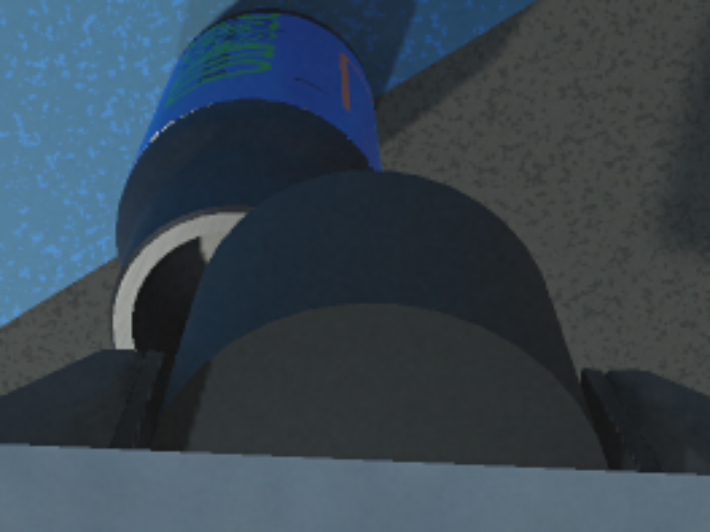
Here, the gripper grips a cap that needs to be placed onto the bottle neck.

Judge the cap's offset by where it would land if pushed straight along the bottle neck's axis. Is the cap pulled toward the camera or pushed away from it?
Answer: pulled

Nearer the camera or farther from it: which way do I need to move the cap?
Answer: Farther from it.

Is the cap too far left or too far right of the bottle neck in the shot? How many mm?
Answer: Right, 13.4 mm

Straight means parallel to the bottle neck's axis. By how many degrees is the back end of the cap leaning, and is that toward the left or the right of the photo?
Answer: 2°, toward the left.

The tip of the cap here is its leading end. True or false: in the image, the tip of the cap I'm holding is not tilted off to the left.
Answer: True
